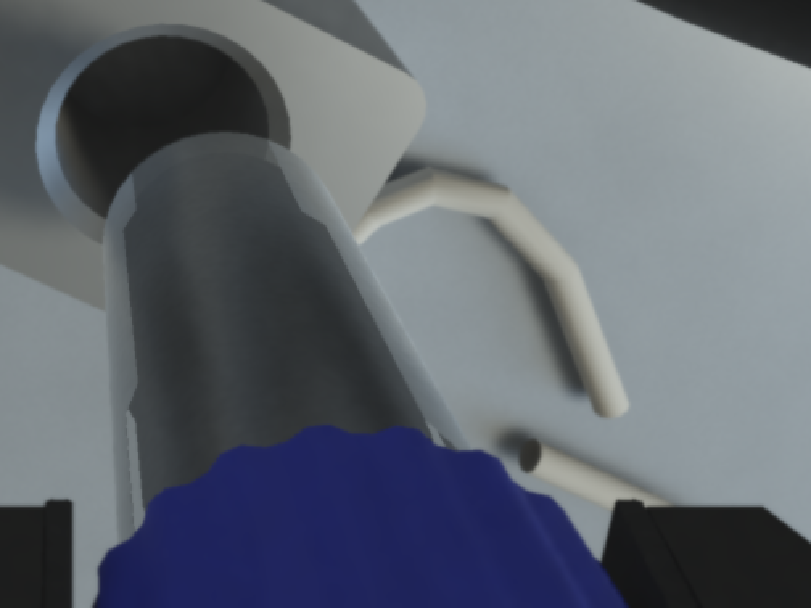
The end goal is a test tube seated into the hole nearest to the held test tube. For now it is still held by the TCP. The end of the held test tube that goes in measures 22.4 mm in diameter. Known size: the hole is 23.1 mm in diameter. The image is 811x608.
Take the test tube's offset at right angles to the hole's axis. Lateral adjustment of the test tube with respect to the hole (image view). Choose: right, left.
Left

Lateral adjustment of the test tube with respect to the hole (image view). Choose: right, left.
Left

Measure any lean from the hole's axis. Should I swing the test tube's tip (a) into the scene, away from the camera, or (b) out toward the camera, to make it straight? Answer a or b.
b

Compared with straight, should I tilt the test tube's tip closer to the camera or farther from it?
Closer to the camera.

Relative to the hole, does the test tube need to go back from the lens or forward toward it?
Forward toward the lens, 3.5 mm.

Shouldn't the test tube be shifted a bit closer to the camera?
Yes
